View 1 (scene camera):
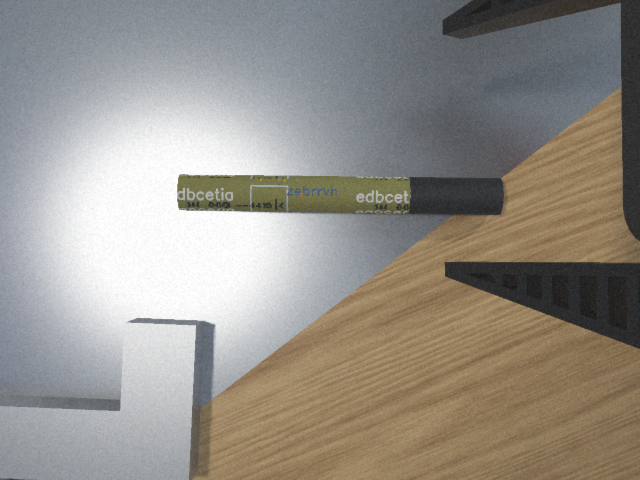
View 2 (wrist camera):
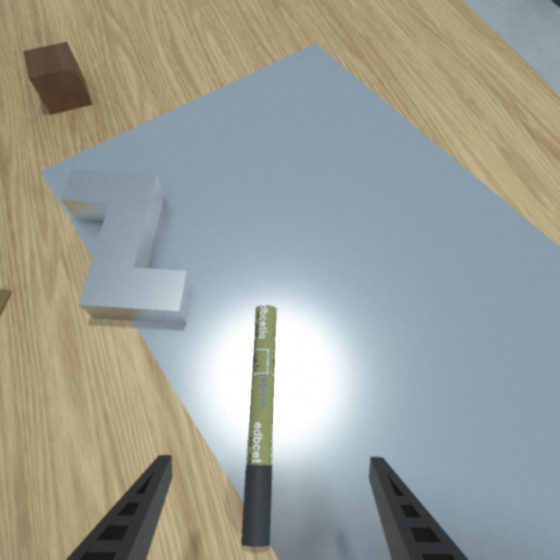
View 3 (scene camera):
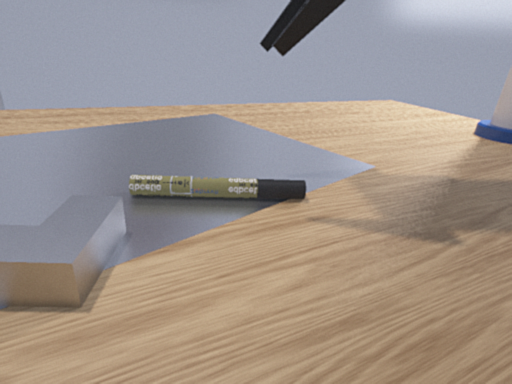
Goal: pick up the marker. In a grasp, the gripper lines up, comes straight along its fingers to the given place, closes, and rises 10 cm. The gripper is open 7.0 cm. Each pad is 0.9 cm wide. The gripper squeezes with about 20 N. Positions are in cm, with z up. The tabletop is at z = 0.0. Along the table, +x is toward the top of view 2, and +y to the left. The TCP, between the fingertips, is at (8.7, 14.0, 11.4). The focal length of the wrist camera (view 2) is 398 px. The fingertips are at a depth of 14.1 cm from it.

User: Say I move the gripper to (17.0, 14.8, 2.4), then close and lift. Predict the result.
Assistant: The fingers miss it, and close on air.
